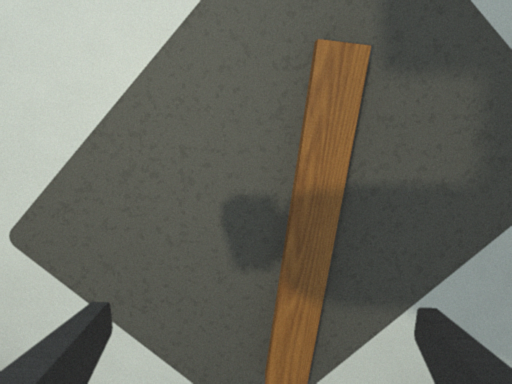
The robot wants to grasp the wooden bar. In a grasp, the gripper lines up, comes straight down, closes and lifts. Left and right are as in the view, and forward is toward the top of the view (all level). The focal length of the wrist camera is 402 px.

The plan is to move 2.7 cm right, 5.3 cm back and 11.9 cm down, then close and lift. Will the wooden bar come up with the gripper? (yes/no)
no

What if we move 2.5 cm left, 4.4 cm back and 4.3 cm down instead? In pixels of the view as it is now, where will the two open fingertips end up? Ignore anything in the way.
(101, 342) and (318, 346)

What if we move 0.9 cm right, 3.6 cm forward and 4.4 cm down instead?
(163, 179) and (410, 182)
